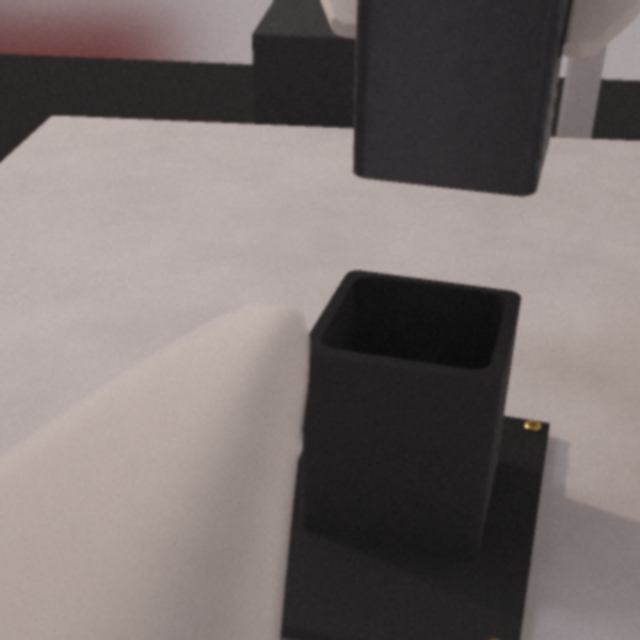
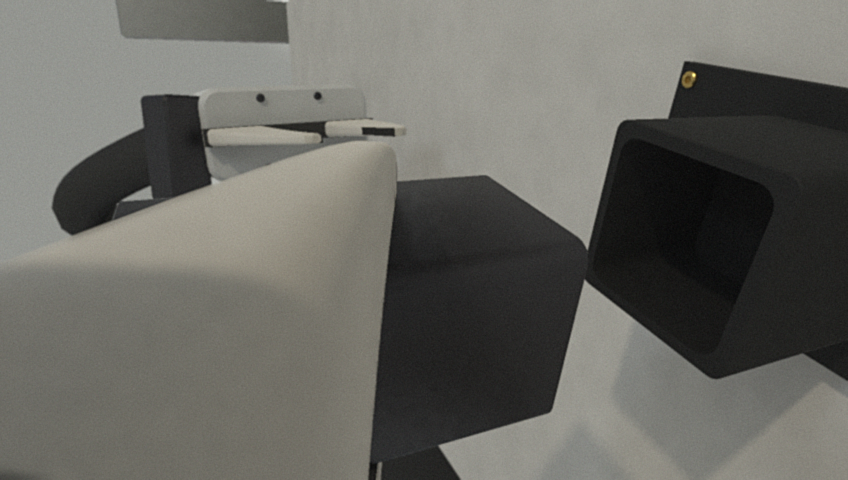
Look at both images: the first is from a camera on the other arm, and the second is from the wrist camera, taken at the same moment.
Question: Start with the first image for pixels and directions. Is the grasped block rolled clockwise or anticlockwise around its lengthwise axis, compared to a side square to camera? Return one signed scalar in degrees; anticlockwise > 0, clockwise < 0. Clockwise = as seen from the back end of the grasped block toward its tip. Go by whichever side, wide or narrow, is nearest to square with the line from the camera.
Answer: -7

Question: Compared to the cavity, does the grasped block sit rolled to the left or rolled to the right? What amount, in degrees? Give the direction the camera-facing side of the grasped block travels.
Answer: 0°

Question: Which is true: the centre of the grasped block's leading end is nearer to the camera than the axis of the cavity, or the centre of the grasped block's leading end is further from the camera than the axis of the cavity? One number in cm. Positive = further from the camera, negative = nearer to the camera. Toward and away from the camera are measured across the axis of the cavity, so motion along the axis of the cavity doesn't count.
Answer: -0.08

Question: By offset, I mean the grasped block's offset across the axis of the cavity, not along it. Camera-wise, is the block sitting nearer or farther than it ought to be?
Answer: nearer

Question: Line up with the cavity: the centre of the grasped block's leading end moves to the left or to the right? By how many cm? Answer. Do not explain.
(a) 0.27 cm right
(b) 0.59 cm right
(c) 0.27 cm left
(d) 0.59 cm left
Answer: d

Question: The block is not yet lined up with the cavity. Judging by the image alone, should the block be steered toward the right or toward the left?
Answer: Toward the left
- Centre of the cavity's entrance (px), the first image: (417, 319)
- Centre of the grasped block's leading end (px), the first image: (454, 158)
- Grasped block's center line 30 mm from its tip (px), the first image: (467, 18)
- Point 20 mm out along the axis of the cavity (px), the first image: (422, 247)
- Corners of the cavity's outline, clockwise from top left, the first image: (357, 274), (508, 295), (488, 372), (315, 346)
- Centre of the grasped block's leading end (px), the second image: (513, 287)
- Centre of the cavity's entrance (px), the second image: (664, 241)
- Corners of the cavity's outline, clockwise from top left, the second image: (625, 133), (782, 190), (710, 364), (589, 273)
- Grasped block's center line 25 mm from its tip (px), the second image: (407, 305)
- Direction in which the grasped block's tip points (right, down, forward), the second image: [0.92, -0.11, 0.37]
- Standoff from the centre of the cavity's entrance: 4.25 cm
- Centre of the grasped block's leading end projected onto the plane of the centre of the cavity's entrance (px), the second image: (658, 262)
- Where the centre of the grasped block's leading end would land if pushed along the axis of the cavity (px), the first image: (439, 322)

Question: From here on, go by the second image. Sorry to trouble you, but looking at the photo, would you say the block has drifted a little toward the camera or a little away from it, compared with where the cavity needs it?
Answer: away

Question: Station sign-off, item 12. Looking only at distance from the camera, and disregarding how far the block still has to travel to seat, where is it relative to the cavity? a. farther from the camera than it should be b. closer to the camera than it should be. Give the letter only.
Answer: a
